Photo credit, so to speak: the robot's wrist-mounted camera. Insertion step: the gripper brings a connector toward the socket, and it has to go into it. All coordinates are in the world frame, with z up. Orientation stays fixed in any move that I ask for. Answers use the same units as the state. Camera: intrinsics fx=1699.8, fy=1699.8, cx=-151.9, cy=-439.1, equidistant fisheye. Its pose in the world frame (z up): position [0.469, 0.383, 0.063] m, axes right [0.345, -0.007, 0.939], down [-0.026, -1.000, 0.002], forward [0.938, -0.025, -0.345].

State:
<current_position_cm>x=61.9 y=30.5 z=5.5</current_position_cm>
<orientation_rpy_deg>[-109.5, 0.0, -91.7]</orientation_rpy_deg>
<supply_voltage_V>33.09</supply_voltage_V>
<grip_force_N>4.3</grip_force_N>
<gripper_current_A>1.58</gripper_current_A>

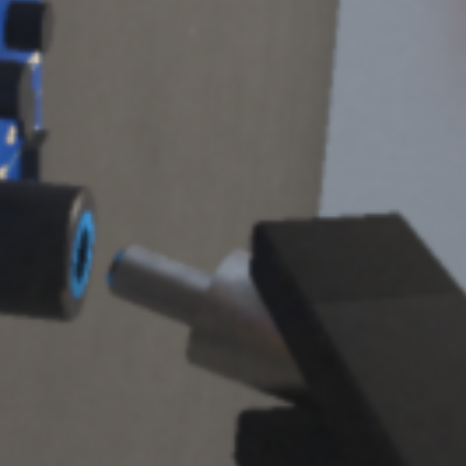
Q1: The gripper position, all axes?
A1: x=61.9 y=30.5 z=5.5
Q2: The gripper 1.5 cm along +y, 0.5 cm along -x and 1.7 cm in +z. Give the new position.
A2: x=61.4 y=32.0 z=7.2
